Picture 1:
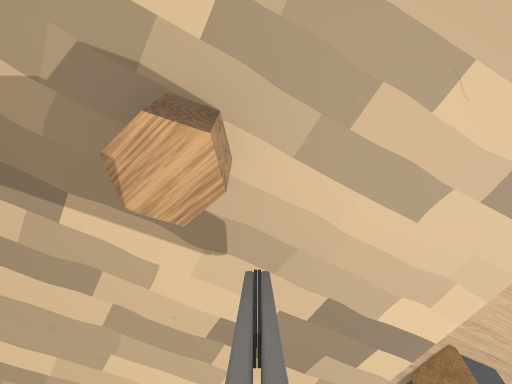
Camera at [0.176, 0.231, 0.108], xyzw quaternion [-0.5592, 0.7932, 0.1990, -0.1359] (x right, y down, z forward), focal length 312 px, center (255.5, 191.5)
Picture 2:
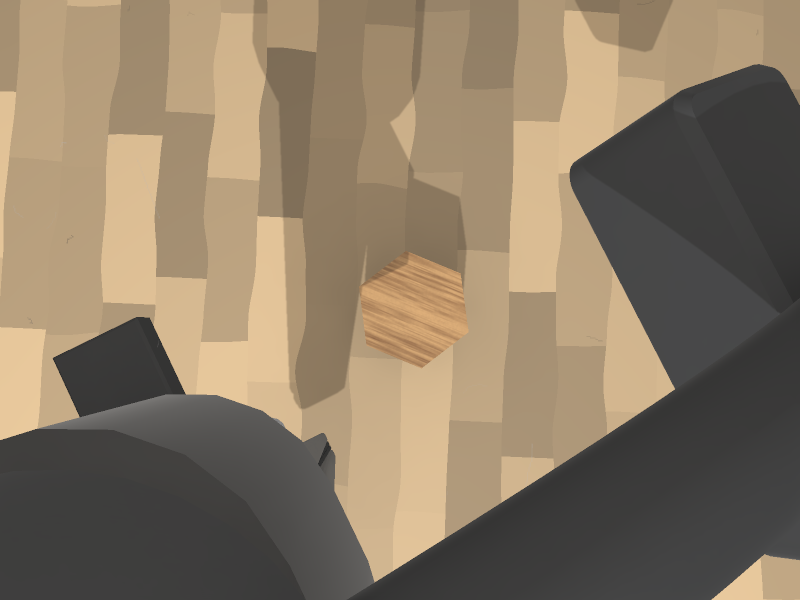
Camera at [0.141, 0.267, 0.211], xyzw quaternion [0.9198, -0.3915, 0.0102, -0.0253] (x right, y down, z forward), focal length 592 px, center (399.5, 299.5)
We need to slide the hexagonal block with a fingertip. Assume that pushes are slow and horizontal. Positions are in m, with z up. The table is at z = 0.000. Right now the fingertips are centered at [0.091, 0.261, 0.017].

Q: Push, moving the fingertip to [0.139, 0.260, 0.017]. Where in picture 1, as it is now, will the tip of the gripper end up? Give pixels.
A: [211, 181]

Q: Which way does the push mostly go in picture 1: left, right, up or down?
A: up

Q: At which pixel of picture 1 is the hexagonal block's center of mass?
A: [175, 157]

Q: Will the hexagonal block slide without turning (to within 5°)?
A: No.

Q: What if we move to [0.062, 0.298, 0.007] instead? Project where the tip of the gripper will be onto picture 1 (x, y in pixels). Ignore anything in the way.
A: [205, 333]

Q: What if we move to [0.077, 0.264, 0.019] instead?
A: [262, 316]

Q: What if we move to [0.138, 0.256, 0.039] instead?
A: [214, 217]
